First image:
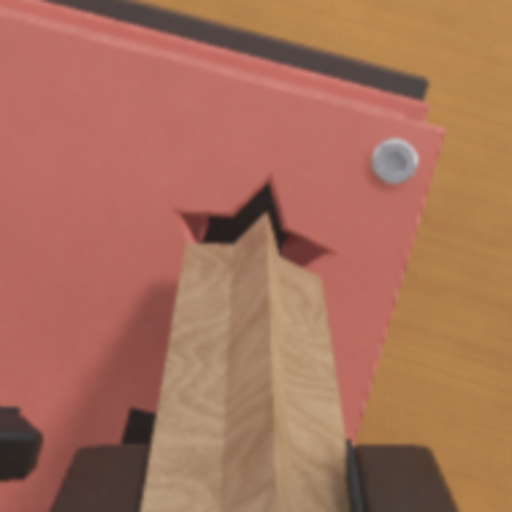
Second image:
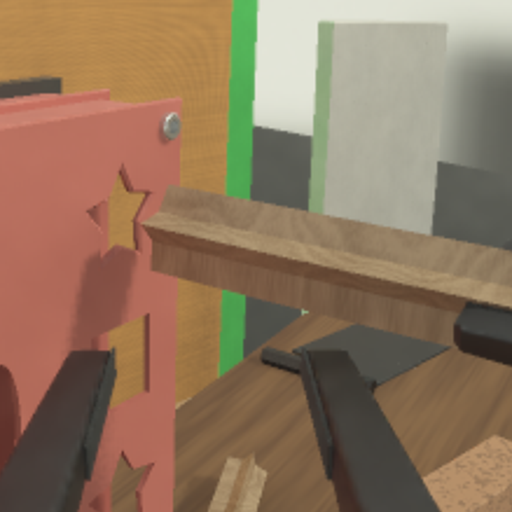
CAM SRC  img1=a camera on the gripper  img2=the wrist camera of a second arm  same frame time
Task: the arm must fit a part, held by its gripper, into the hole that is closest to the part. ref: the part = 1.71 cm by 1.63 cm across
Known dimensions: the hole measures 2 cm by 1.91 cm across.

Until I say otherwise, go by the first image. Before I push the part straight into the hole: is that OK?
Yes. It's lined up and straight, so guide it straight in.
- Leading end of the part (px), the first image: [247, 281]
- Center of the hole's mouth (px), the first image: [248, 258]
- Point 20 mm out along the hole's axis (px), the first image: [246, 300]
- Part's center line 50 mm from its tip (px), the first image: [245, 425]
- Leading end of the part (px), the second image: [167, 228]
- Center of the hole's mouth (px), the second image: [121, 218]
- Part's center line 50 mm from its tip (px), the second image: [404, 282]
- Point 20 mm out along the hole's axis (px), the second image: [202, 236]
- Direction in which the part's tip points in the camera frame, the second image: [-0.83, -0.16, 0.53]
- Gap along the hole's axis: 1.16 cm
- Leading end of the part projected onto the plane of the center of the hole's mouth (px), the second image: [122, 218]
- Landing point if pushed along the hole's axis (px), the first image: [248, 258]
